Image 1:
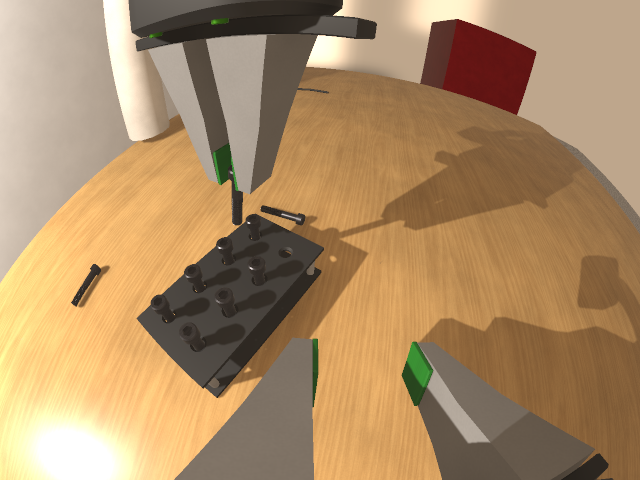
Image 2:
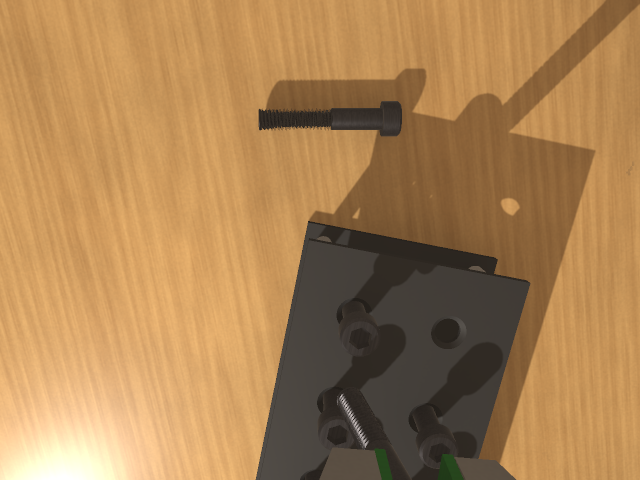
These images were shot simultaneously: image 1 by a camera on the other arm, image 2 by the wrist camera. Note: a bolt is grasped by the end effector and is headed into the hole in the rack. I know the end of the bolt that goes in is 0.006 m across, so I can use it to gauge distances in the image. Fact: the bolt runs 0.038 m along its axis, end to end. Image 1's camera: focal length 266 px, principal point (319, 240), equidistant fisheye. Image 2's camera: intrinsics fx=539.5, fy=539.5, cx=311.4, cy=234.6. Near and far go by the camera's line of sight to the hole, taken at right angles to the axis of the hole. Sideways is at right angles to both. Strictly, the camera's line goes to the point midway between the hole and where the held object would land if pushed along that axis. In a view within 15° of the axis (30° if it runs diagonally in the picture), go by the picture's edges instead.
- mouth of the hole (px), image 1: (285, 252)
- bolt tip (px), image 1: (237, 221)
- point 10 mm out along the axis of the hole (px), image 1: (285, 240)
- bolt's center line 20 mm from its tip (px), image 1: (237, 195)
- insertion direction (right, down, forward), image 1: [-0.06, 0.69, 0.72]
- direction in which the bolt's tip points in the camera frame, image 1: [-0.23, 0.61, 0.76]
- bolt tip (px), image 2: (349, 398)
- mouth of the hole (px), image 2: (448, 332)
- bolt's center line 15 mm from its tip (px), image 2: (370, 439)
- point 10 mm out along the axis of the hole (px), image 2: (459, 349)
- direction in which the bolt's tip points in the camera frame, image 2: [-0.21, -0.23, 0.95]
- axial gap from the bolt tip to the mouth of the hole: 20.5 mm
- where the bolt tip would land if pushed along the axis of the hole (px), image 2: (342, 358)
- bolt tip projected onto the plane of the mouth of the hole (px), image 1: (242, 246)
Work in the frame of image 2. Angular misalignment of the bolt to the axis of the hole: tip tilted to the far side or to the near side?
near side
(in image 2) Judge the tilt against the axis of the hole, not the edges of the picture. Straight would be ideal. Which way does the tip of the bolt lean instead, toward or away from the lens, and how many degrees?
Toward the lens, 6°
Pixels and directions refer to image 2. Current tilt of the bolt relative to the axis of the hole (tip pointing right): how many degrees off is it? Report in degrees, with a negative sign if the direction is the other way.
-10
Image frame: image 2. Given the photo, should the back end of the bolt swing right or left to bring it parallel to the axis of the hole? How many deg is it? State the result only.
left, 10°
